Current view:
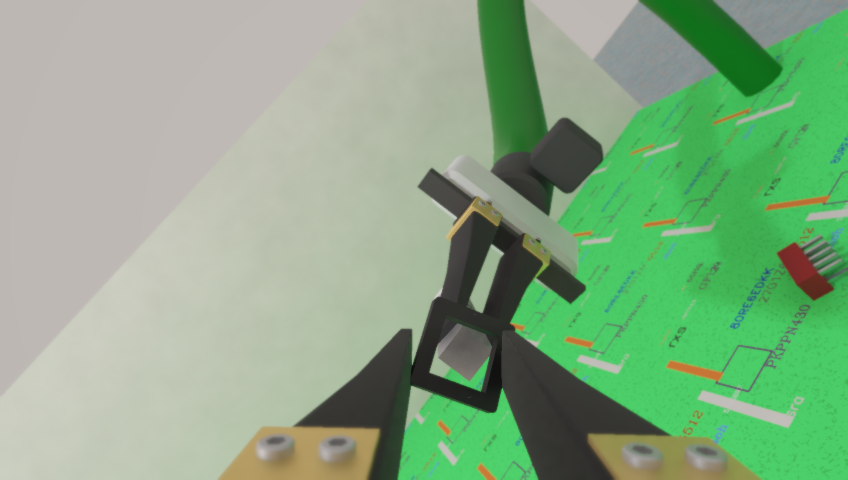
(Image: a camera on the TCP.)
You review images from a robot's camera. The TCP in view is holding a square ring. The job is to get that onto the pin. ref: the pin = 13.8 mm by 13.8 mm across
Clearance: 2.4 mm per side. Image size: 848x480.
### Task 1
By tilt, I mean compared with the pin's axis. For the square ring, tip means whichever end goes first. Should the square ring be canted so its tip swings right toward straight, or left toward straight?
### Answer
Right
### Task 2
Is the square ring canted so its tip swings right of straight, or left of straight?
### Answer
Left
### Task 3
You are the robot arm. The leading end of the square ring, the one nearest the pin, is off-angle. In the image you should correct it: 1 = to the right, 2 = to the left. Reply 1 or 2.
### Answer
1
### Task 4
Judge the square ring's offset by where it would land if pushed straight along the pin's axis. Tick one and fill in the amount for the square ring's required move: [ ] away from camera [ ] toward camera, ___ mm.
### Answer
Away from camera, 5 mm
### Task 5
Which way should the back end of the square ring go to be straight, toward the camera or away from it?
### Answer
Away from the camera, by 18°.
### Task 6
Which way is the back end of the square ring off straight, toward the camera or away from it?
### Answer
Toward the camera, by 18°.
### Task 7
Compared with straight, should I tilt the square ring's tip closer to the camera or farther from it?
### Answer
Closer to the camera.
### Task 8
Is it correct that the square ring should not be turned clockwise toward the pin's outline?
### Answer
No
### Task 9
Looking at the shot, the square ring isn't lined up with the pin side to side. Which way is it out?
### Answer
Left
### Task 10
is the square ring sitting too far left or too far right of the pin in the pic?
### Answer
too far left
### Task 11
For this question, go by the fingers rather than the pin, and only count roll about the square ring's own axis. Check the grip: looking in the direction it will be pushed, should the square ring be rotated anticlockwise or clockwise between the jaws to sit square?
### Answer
It should be rotated anticlockwise between the jaws.
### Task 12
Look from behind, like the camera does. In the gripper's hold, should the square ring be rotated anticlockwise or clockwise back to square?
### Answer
It should be rotated anticlockwise by 16 degrees.
